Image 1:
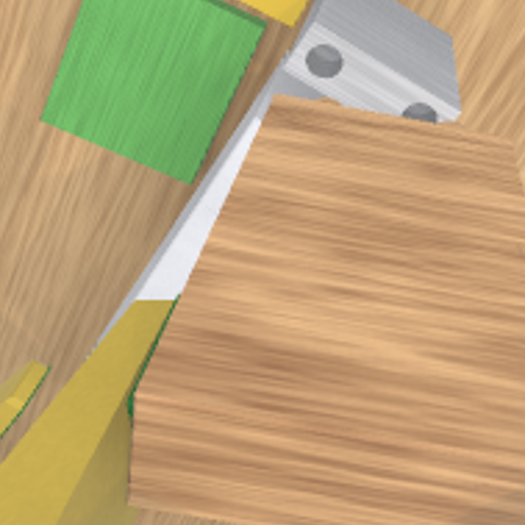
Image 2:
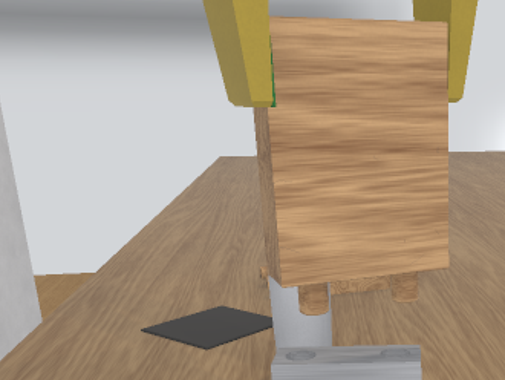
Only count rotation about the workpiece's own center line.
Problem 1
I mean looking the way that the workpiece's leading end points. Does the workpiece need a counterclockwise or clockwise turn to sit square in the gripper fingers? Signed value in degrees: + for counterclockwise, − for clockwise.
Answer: +11.4
